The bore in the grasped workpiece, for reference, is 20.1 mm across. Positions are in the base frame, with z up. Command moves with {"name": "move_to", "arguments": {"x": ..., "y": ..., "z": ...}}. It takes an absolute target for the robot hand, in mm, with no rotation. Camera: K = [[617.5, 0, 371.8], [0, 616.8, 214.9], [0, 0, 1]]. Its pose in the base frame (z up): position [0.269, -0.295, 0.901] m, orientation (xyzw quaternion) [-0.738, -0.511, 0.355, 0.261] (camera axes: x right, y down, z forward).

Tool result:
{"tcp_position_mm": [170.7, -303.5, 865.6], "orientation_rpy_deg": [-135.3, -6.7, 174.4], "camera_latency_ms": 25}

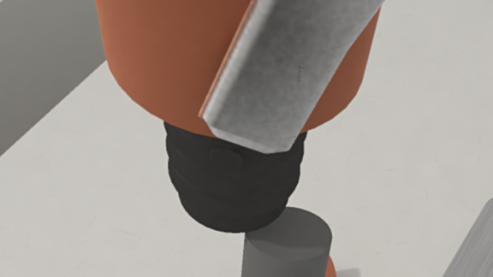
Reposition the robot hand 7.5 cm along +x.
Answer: {"name": "move_to", "arguments": {"x": 245.7, "y": -303.5, "z": 865.6}}
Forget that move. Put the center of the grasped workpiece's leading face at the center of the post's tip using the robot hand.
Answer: {"name": "move_to", "arguments": {"x": 178.8, "y": -295.7, "z": 855.8}}
